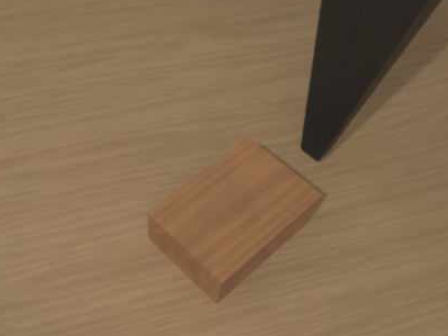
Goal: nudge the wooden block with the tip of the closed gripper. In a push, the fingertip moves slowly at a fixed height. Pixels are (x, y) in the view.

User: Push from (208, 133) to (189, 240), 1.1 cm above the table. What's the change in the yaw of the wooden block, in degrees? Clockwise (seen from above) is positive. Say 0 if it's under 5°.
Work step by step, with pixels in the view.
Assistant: In the view, it goes mostly down.
The center of mass is at (232, 217).
The push's line passes left of the center of mass.
Pushing down, left of the center of mass, turns it counterclockwise.
Answer: -26
